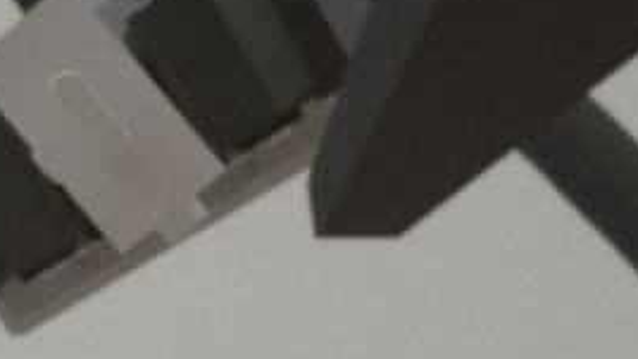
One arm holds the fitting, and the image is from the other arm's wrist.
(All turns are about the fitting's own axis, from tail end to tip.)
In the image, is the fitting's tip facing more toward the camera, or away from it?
toward
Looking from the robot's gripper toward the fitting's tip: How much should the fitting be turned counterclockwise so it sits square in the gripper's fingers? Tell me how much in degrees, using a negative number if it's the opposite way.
9
